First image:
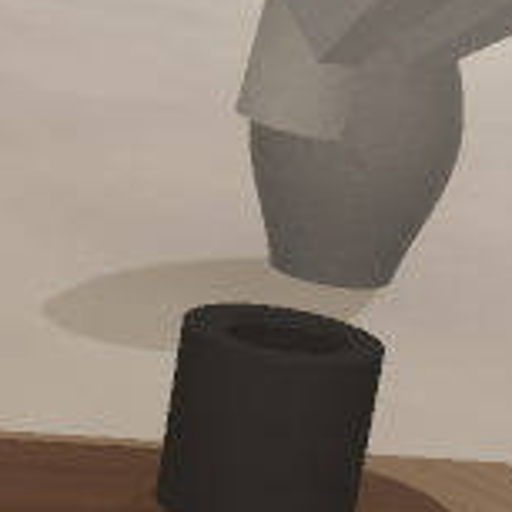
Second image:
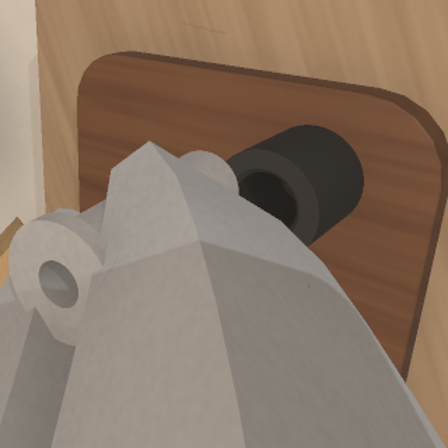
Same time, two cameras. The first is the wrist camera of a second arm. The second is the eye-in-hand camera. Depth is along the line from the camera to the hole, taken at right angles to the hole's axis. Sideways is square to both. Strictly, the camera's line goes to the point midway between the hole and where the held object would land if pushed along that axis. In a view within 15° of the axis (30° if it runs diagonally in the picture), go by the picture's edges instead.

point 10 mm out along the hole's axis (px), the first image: (303, 216)
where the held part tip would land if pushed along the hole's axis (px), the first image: (257, 305)
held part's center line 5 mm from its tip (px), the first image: (303, 66)
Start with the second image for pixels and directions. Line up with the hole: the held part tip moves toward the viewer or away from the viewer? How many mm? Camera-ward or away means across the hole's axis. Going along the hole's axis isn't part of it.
away, 5.3 mm
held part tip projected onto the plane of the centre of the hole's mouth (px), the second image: (268, 153)
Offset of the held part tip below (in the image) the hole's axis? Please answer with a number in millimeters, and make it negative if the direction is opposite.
-6.0
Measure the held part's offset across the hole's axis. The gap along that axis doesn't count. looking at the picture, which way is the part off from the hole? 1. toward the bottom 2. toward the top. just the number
2
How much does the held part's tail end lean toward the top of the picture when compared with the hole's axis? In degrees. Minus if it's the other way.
-4.2
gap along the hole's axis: 15.9 mm
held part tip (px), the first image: (287, 123)
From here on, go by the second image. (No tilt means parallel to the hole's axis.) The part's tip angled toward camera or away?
away
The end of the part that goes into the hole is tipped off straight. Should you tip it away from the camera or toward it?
toward
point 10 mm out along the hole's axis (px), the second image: (225, 228)
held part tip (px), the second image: (204, 186)
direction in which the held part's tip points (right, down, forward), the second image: [0.60, -0.30, 0.74]
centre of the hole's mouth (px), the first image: (283, 333)
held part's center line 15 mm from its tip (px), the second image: (137, 230)
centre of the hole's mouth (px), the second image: (262, 205)
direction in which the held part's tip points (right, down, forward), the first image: [-0.25, 0.93, 0.27]
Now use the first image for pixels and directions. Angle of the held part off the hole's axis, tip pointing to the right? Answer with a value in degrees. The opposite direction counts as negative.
-6.2
